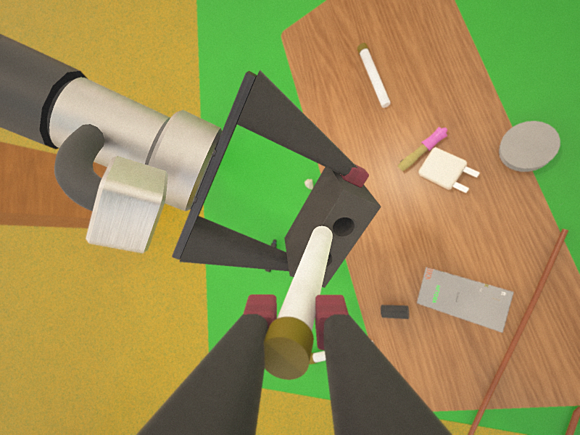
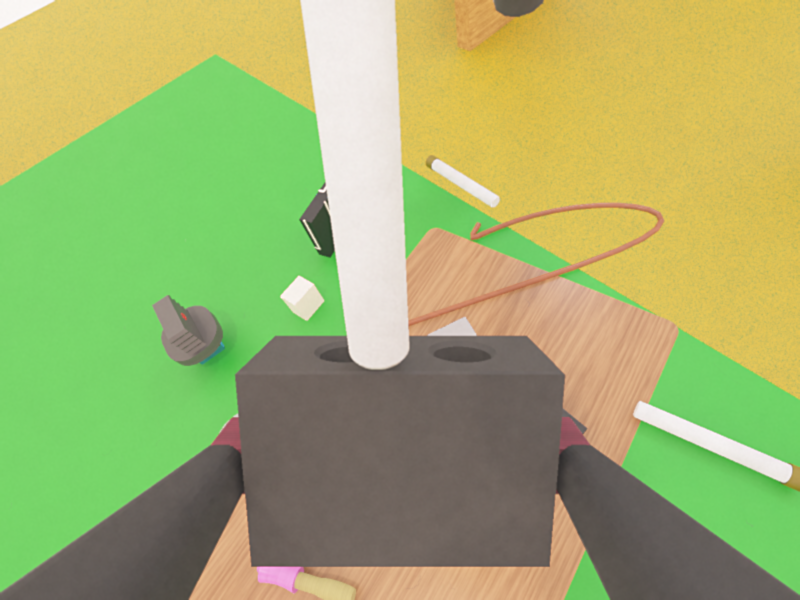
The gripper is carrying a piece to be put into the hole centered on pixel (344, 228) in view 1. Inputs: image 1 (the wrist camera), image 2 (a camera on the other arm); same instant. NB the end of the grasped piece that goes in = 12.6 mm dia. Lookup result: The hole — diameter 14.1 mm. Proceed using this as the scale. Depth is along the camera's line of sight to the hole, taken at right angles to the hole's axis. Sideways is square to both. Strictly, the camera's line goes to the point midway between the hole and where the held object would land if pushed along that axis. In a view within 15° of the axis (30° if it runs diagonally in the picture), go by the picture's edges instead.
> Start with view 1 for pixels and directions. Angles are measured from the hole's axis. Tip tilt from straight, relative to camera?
17° away from the camera.
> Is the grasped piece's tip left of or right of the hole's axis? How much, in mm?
14.0 mm left
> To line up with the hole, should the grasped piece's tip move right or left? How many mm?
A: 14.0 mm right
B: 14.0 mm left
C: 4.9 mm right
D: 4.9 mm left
A
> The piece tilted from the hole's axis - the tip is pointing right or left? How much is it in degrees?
11 degrees right
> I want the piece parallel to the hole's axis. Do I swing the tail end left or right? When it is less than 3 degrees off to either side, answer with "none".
right
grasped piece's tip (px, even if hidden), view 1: (322, 235)
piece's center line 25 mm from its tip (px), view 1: (317, 251)
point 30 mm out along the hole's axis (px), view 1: (357, 256)
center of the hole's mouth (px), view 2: (348, 350)
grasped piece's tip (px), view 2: (379, 351)
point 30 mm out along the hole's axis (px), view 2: (345, 225)
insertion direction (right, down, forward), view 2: [0.00, 0.98, 0.20]
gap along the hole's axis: 3.9 mm
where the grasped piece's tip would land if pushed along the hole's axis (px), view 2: (379, 368)
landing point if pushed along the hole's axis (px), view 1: (321, 231)
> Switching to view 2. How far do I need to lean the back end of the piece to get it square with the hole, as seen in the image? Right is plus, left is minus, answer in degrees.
4°
